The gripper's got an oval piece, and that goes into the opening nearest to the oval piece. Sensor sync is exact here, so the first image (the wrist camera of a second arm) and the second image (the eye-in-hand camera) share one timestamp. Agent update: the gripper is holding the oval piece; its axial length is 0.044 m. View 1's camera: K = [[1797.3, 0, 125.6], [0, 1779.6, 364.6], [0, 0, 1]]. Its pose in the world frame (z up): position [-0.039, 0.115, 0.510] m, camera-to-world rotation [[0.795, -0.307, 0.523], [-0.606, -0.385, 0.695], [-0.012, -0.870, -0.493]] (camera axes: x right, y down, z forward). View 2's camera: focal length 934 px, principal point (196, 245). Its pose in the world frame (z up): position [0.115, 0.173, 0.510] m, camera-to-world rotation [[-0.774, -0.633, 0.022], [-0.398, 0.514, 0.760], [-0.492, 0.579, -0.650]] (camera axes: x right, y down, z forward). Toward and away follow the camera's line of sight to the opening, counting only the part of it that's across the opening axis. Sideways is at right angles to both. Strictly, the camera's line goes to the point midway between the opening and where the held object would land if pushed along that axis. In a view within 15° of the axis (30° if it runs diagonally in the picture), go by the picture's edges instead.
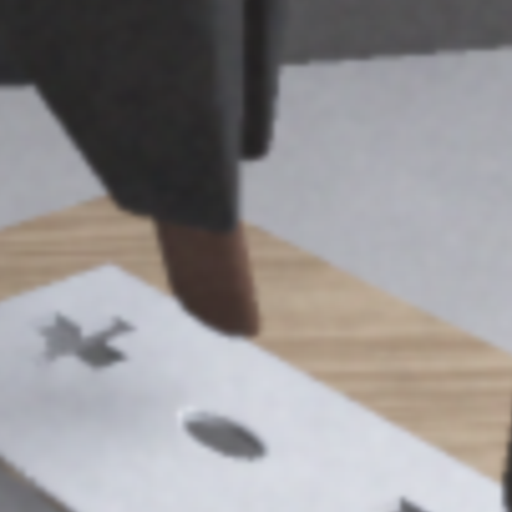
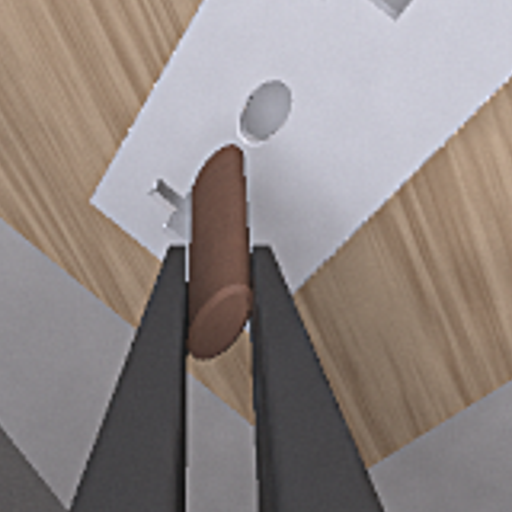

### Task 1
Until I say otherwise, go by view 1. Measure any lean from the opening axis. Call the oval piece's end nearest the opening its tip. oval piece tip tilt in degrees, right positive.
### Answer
8
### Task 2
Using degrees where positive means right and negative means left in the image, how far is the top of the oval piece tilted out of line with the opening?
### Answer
-8°
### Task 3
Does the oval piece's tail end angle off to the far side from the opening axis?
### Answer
No
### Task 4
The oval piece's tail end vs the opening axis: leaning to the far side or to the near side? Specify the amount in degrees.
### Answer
28° to the near side
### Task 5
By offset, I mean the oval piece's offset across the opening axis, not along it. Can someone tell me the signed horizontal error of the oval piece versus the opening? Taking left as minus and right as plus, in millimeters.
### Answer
-1.3 mm
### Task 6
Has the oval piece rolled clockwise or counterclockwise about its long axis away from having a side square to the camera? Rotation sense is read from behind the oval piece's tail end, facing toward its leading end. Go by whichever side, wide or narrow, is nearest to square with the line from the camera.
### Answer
Counterclockwise
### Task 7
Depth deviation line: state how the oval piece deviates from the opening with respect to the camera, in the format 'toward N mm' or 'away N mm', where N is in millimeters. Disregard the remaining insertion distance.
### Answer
toward 1.3 mm
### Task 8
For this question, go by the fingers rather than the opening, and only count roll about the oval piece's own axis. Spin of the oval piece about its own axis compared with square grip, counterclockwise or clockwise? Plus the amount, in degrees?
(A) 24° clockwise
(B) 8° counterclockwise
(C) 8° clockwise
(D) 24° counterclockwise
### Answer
A
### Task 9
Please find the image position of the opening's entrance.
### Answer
(222, 432)
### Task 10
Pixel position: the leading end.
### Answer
(215, 307)
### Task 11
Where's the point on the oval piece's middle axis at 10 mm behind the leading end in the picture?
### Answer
(207, 271)
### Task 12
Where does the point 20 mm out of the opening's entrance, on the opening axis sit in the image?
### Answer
(223, 327)
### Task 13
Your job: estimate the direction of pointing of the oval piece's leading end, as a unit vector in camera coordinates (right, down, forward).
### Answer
[0.17, 0.53, 0.83]
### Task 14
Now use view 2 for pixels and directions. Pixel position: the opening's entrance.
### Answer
(263, 114)
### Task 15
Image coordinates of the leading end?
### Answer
(217, 178)
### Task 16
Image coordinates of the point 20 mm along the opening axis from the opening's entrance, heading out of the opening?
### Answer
(219, 161)
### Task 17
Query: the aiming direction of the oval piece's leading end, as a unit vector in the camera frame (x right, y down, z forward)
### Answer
[0.01, -0.62, 0.78]
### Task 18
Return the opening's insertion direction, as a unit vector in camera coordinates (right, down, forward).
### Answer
[0.49, -0.58, 0.65]
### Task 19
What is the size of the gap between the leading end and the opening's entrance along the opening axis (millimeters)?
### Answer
24.4
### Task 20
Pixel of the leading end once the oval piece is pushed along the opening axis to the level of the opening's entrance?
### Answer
(270, 119)
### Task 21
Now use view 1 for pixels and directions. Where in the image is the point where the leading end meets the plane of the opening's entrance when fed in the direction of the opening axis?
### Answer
(213, 437)
